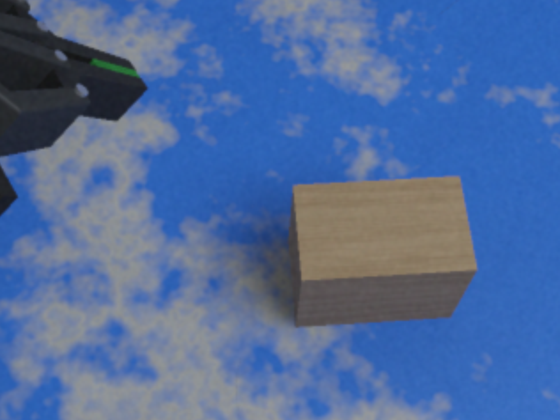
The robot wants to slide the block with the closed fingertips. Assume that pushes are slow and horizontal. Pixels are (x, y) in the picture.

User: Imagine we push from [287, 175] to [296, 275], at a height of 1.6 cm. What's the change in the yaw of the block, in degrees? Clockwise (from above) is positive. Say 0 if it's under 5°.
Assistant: -31

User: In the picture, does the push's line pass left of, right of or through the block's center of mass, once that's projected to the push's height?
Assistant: Left of it

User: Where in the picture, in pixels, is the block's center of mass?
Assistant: [375, 254]

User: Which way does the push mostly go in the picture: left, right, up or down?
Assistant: down
